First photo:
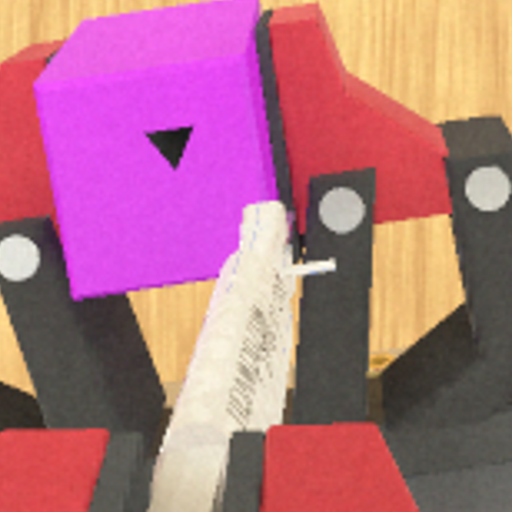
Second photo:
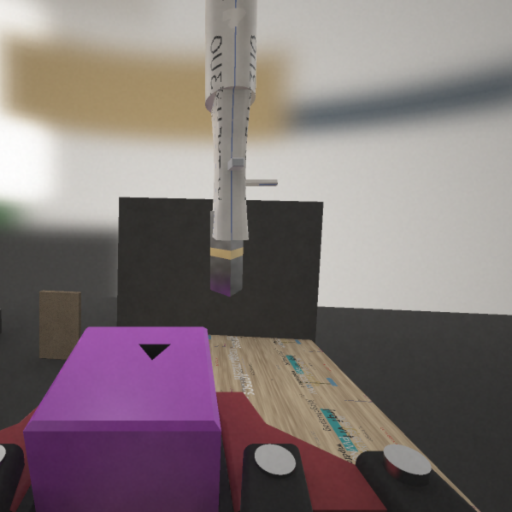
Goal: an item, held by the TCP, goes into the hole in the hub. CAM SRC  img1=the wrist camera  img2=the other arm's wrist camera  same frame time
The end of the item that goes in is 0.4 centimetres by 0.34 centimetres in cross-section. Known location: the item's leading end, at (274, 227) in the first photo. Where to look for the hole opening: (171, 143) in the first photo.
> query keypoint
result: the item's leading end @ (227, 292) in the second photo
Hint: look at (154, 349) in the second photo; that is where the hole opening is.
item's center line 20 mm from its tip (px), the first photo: (255, 309)
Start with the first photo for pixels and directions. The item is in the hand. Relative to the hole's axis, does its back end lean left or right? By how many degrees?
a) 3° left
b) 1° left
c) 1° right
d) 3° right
a
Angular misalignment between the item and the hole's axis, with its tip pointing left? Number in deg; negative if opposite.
-3
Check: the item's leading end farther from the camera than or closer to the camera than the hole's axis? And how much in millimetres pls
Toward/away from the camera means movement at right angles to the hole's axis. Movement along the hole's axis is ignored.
1.4 mm farther
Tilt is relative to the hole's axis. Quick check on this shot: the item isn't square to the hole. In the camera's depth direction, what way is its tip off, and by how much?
Away from the camera, 7°
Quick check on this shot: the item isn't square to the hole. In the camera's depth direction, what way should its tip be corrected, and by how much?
Toward the camera, 7°
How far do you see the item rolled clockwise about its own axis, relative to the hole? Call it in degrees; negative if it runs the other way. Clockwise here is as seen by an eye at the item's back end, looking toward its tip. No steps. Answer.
0
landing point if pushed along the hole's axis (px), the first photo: (279, 180)
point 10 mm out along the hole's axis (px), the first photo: (157, 183)
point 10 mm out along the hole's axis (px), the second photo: (152, 283)
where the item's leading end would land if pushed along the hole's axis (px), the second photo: (224, 370)
